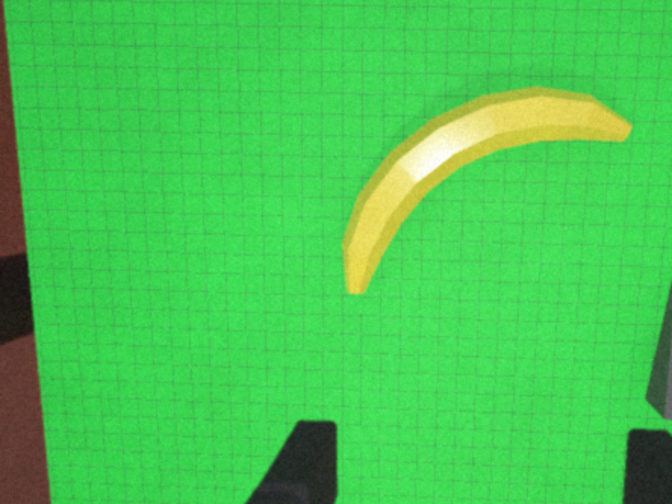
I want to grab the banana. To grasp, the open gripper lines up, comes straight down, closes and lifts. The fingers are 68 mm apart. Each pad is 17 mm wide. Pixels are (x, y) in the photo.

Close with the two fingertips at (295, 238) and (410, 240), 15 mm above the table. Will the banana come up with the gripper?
No
